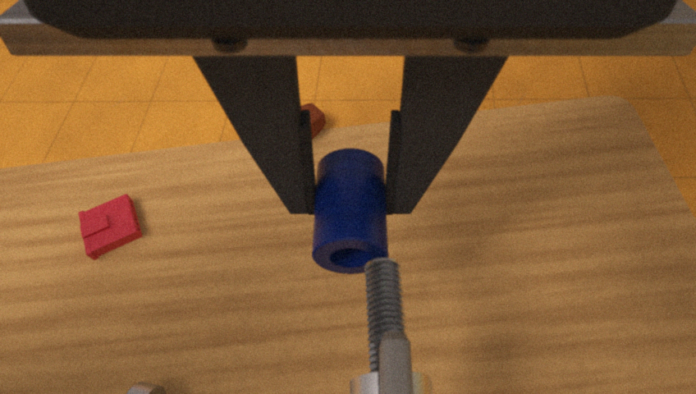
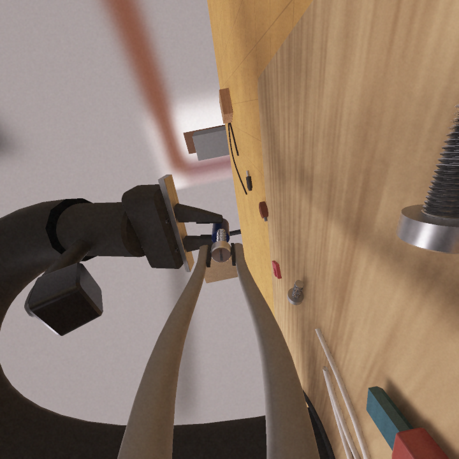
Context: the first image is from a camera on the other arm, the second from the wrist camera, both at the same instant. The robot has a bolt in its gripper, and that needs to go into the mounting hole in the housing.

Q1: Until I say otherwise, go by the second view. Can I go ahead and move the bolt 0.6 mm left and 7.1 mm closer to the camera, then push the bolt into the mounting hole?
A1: Not yet. That move goes the wrong way. Move the bolt 0.6 mm left and 7.1 mm farther from the camera. Then slide it straight in.
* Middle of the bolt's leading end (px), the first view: x=382, y=264
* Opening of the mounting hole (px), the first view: x=350, y=258
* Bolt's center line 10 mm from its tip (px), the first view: x=385, y=309
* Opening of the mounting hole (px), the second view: x=220, y=238
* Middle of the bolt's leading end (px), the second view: x=221, y=232
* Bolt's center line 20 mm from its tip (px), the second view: x=221, y=245
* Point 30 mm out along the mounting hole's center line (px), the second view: x=220, y=261
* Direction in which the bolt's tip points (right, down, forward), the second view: [-0.03, -0.51, 0.86]
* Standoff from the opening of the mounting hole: 0.9 mm
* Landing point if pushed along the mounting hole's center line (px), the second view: x=221, y=231
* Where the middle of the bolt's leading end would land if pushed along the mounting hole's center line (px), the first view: x=382, y=261
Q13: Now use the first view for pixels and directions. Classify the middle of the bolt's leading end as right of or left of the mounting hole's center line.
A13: Right
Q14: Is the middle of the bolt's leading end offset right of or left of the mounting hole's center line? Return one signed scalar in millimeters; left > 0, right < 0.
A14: -6.9
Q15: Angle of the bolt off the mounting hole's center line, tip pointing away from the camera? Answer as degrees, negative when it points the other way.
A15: 0
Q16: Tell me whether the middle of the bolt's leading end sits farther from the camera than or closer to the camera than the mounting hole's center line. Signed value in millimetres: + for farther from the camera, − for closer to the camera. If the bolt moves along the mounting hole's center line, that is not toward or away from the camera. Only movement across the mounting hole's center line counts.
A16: 1.7
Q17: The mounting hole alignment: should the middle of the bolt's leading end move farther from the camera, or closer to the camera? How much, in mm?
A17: 1.7 mm closer
